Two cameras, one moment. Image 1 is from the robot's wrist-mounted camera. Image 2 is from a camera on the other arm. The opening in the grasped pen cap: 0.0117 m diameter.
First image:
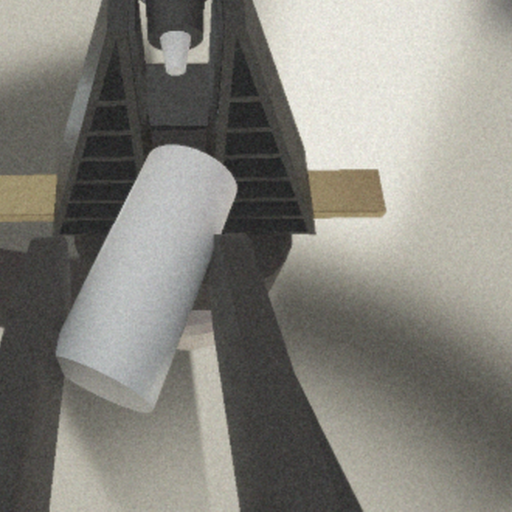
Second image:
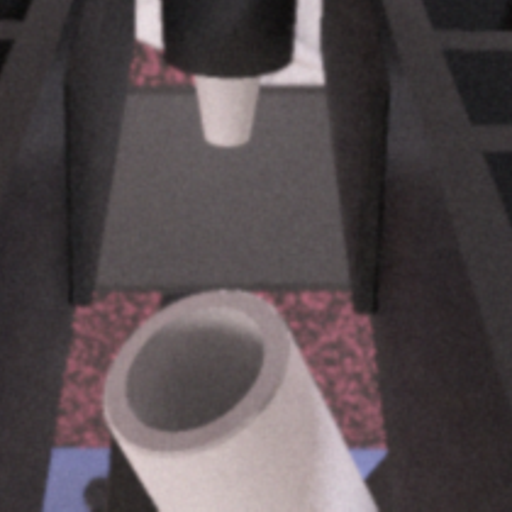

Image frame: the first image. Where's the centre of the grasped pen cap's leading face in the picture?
(191, 174)

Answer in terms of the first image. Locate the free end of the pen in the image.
(175, 71)

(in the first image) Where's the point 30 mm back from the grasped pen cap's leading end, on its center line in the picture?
(116, 344)

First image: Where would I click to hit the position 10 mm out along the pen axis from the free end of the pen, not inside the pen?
(176, 124)

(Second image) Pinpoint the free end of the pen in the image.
(227, 137)

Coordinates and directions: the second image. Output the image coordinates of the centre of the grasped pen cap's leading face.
(194, 366)

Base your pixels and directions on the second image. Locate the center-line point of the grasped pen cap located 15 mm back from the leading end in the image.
(261, 489)

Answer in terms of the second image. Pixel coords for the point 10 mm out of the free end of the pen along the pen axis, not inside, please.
(225, 260)

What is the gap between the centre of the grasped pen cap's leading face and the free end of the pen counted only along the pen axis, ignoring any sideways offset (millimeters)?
18.4 mm

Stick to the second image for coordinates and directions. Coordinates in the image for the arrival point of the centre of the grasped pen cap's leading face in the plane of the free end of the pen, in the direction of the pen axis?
(196, 142)

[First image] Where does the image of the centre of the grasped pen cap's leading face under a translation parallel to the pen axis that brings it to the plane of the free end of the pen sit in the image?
(189, 73)

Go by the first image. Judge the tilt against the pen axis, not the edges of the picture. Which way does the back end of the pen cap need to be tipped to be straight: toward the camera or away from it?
The back end needs to be tipped away from the camera.

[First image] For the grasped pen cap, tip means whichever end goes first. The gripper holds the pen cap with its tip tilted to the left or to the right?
The tip is tilted to the right.

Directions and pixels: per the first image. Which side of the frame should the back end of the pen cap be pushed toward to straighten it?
Right

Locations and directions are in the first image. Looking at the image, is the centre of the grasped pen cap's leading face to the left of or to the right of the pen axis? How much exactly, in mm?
right, 2.3 mm

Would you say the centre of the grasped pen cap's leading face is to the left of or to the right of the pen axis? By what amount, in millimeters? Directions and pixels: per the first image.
right, 2.3 mm

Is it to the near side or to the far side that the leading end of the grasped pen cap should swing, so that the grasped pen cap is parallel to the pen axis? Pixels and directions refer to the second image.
far side
